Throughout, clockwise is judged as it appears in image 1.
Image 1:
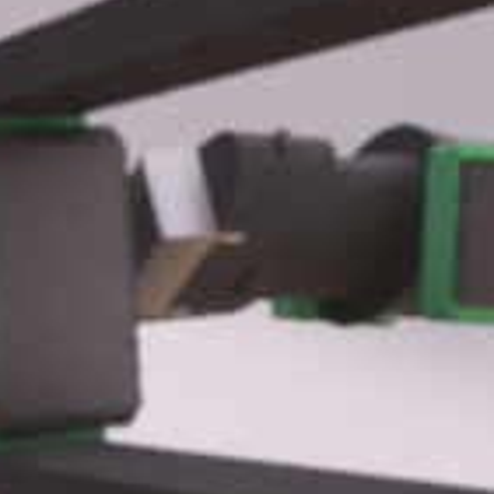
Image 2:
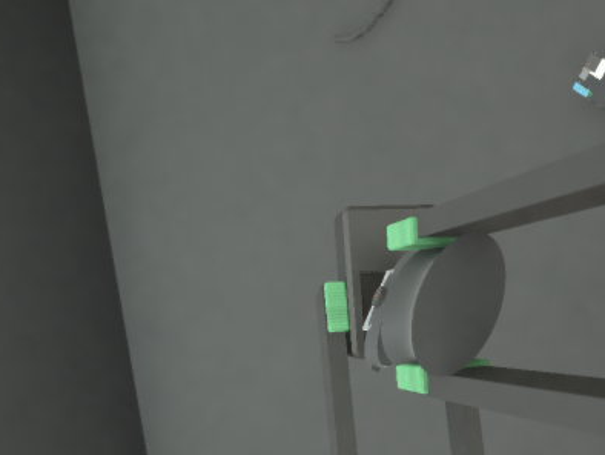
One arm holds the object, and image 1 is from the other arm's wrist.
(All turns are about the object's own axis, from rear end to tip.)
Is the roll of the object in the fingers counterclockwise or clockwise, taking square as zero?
Counterclockwise

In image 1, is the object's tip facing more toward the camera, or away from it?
Toward

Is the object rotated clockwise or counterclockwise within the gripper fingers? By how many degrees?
28 deg counterclockwise
